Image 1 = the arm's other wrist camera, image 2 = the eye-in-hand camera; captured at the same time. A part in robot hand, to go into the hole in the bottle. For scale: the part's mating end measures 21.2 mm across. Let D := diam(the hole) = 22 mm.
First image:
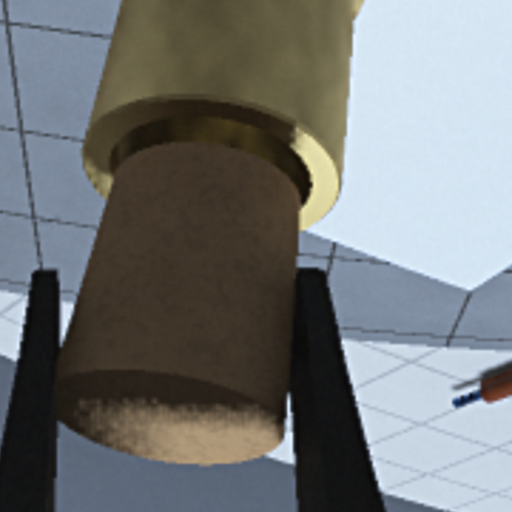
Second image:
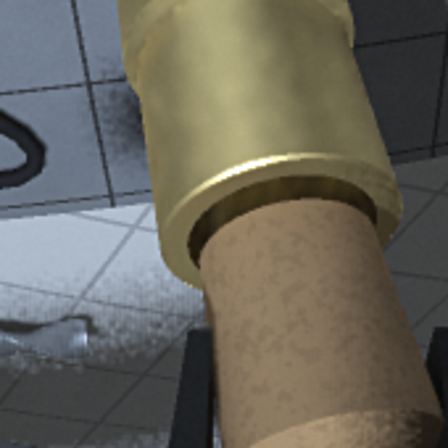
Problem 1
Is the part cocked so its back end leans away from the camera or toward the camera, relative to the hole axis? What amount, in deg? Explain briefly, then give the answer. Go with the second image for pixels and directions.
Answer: If it were straight, the part would be seen about 57° from end-on
It's seen about 57° from end-on
Its back end leans 57 - 57 = 0°
Answer: 0°
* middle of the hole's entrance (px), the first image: (210, 178)
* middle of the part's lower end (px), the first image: (206, 198)
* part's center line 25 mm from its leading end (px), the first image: (166, 409)
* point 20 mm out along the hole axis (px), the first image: (180, 341)
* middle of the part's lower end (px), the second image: (288, 253)
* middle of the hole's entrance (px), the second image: (283, 234)
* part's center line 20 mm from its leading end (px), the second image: (325, 407)
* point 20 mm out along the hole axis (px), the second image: (319, 385)
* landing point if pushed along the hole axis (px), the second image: (283, 234)
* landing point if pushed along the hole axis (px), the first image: (209, 178)
